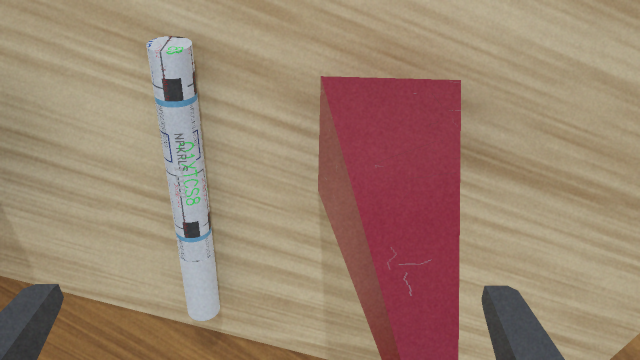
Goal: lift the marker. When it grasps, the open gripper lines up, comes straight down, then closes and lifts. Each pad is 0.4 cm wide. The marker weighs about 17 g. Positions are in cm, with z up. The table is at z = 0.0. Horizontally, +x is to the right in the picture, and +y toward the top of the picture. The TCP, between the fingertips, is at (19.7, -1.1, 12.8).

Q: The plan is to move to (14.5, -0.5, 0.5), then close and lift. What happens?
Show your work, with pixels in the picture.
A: Open fingertips: (57, 23) and (254, 22)
Their height above the table: 0.5 cm
Way in: clear.
Between the pads: nothing. They close 0.4 cm to the side of it.
Answer: The fingers miss it, and close on air.
